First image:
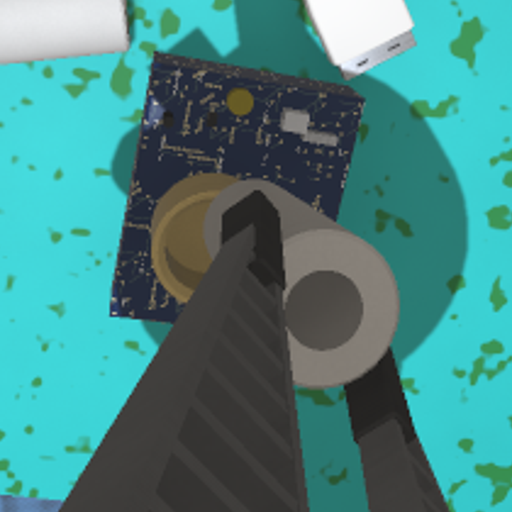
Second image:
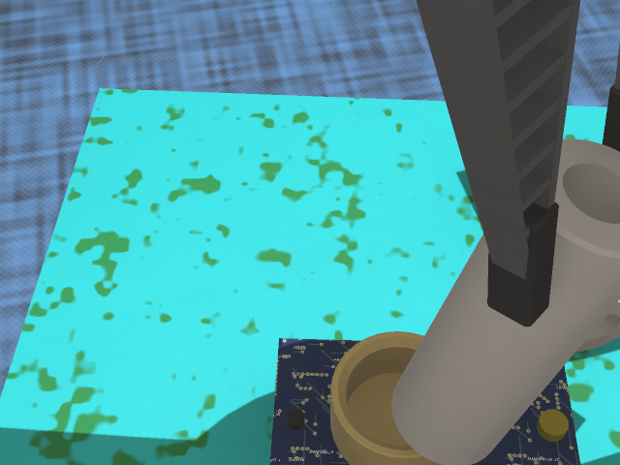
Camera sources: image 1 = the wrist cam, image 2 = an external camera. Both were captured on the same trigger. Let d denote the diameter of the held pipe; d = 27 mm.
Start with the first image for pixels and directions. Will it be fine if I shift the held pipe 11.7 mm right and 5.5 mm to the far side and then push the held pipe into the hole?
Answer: No. That move goes the wrong way. Tilt the held pipe's tail end 4 deg left and 12 deg to the far side, pivoting on its tip. Move the held pipe 11.7 mm left and 5.5 mm to the far side. Then push it straight in.
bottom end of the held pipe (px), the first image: (252, 228)
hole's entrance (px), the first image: (214, 251)
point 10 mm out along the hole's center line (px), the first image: (218, 267)
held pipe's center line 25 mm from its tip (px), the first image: (268, 246)
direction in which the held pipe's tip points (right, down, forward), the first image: [-0.14, 0.00, 0.99]
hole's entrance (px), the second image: (401, 390)
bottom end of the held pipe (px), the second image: (446, 413)
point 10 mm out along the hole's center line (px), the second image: (404, 370)
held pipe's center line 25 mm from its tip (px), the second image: (483, 359)
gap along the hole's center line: 4.8 mm
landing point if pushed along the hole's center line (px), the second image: (443, 422)
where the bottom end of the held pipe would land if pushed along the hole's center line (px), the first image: (250, 222)

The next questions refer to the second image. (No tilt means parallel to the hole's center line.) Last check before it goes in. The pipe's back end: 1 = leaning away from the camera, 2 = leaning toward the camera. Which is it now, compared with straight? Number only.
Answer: 1

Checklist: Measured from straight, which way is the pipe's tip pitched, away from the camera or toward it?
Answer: The tip is pitched 4° toward the camera.
